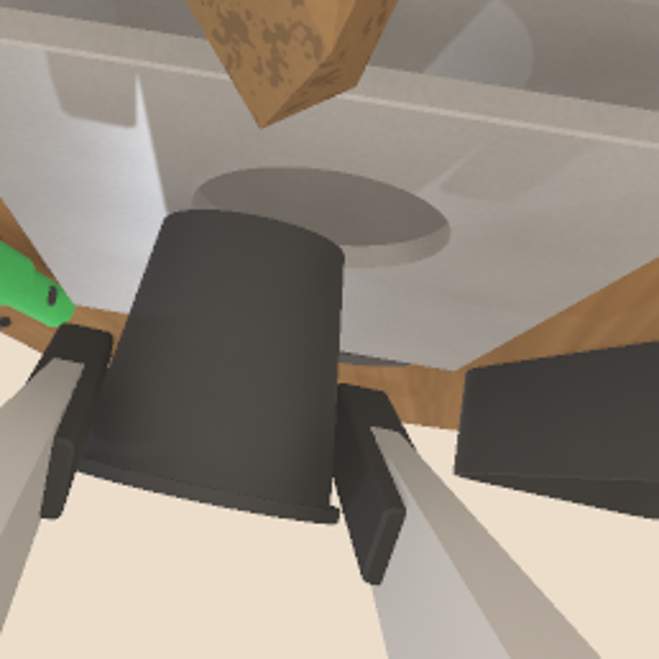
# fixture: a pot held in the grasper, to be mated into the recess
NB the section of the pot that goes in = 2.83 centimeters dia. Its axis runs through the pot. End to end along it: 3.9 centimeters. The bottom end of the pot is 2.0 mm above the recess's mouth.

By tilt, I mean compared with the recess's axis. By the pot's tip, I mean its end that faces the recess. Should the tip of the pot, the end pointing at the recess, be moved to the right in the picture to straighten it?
No
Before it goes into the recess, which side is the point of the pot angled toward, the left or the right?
It's angled toward the right.
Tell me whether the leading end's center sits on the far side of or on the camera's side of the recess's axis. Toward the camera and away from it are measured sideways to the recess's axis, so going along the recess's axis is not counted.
far side
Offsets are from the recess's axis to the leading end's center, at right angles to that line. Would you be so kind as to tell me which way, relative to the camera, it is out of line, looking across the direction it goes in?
Away from the camera
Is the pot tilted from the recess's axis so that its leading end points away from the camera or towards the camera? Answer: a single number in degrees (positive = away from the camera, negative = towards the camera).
-4
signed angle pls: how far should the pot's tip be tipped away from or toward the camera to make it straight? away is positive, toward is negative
+4°
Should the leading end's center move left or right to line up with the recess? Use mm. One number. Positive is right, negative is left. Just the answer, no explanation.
9.1
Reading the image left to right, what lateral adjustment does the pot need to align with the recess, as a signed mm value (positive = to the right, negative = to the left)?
+9.1 mm
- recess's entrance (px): (317, 224)
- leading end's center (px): (252, 241)
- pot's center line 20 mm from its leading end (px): (226, 368)
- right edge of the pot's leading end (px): (343, 259)
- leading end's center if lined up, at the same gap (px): (315, 237)
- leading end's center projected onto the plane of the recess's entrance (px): (255, 229)
